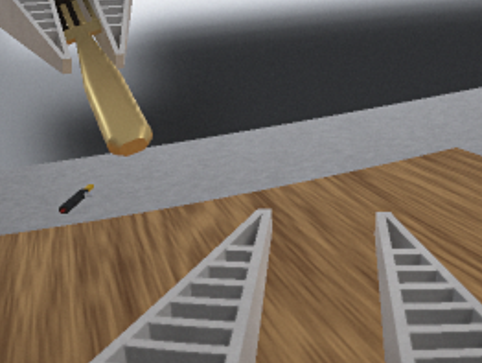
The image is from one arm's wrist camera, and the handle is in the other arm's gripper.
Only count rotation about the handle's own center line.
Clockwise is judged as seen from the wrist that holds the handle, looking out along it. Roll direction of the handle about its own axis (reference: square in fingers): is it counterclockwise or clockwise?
Clockwise
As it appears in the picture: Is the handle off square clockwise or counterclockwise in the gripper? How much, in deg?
Counterclockwise, 17°
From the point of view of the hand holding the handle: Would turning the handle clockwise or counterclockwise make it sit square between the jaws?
Counterclockwise
